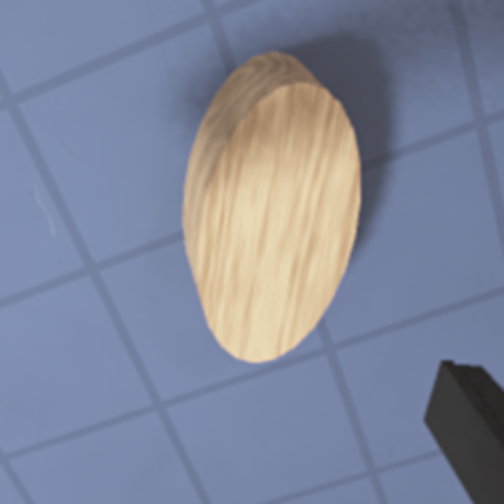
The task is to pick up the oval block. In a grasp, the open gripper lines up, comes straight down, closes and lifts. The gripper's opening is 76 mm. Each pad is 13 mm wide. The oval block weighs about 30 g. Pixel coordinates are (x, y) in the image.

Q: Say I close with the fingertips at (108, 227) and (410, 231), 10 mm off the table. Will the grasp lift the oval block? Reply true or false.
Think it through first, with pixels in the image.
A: Way in: clear.
The fingers overlap it by 14 mm from their tips.
Width at the pads: 36 mm
Once gripped, the pads press on it head-on.
Weight: about 30 g
Center of mass: (264, 211), 6 mm horizontally from the middle of where it's gripped
The pads can hold that.
Answer: true
